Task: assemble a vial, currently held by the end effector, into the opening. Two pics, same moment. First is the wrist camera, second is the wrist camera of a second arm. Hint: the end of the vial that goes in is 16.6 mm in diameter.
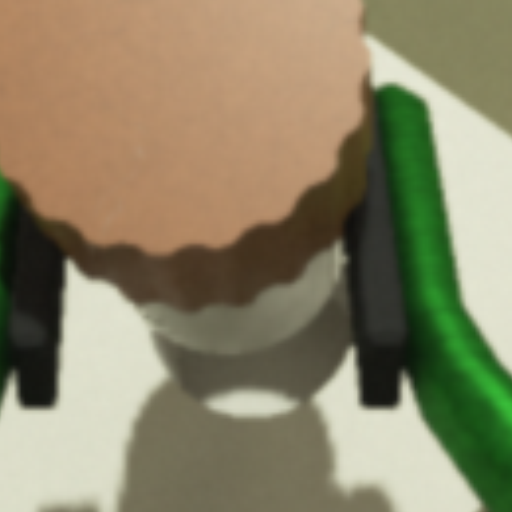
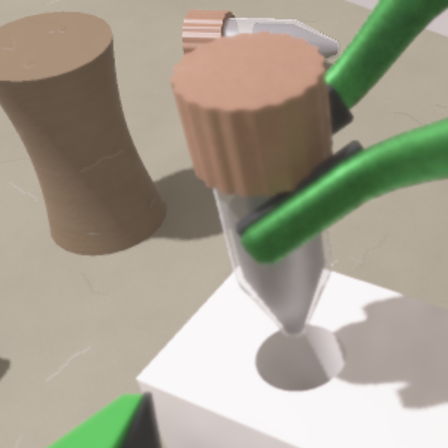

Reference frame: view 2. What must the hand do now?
It's lined up and straight, so slide it straight in.
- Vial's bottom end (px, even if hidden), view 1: (243, 287)
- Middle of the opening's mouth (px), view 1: (251, 309)
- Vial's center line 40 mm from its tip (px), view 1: (188, 121)
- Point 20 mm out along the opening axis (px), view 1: (230, 247)
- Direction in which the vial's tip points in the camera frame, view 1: [0.16, 0.40, 0.90]
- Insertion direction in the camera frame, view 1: [0.16, 0.40, 0.90]
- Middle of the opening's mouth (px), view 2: (300, 356)
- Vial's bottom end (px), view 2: (294, 330)
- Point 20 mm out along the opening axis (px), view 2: (286, 278)
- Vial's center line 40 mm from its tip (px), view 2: (259, 135)
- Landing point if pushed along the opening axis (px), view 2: (299, 357)
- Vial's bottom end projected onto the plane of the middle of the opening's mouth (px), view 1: (250, 308)
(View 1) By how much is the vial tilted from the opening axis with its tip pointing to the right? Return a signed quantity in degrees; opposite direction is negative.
0
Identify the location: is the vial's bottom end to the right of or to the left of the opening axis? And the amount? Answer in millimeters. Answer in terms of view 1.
Left, 0.1 mm
